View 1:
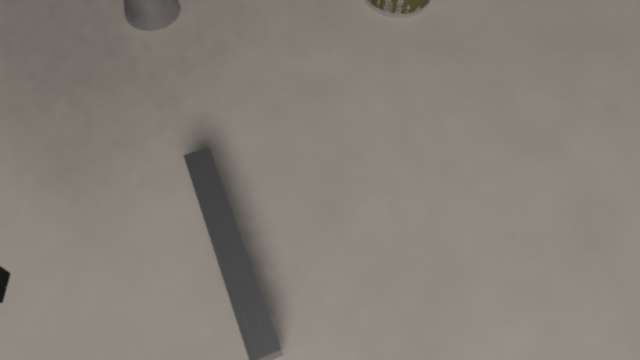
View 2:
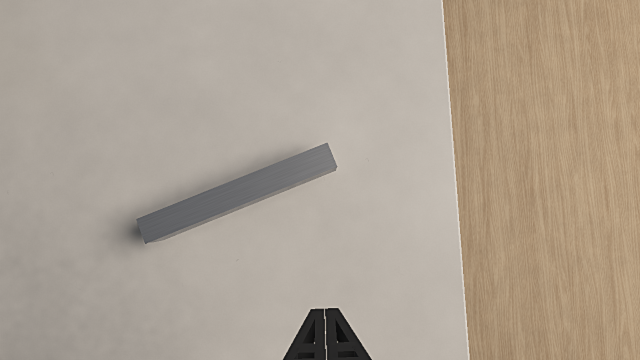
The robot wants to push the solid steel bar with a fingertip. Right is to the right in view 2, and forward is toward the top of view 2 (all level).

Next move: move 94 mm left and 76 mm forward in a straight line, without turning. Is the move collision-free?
Yes
